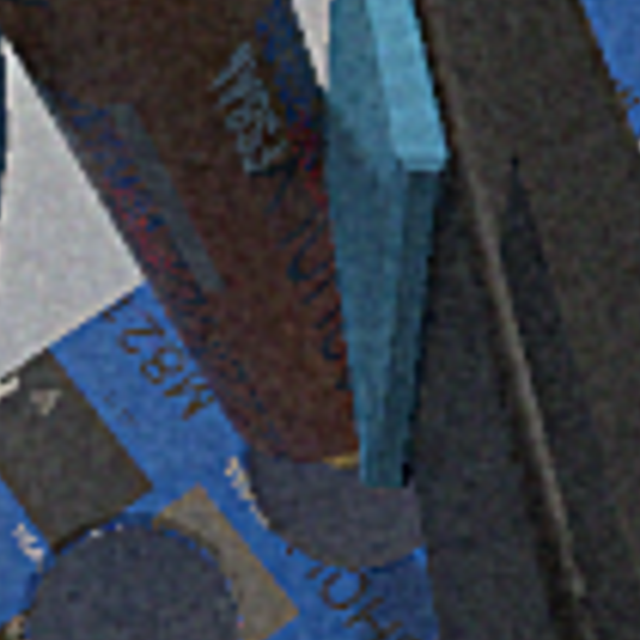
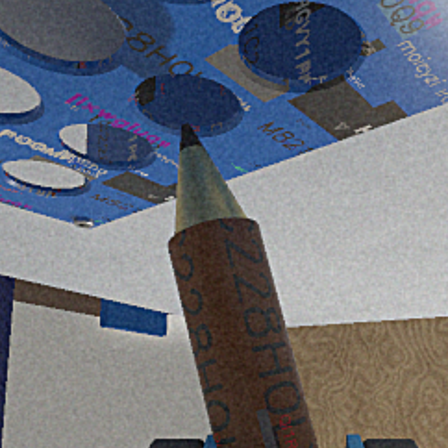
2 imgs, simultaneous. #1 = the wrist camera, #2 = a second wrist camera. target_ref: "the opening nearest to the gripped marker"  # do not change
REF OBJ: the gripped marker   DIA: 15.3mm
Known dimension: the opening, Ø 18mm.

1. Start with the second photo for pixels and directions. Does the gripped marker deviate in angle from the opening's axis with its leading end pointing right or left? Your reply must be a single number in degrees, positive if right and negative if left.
-15
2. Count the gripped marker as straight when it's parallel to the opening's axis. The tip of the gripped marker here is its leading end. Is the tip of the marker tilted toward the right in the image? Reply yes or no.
no
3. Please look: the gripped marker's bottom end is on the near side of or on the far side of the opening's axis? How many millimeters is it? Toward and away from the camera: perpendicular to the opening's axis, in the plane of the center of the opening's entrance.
near side, 1 mm
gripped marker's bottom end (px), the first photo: [353, 463]
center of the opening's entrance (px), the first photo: [349, 465]
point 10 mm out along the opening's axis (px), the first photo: [360, 421]
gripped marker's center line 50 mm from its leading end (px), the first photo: [223, 174]
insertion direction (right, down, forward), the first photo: [0.05, 0.57, 0.82]
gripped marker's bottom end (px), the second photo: [185, 125]
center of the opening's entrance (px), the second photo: [187, 109]
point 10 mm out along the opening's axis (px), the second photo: [186, 163]
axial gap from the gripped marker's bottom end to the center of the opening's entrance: 4 mm
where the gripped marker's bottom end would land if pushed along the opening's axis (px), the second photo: [186, 104]
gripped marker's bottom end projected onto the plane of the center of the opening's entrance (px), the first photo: [349, 479]
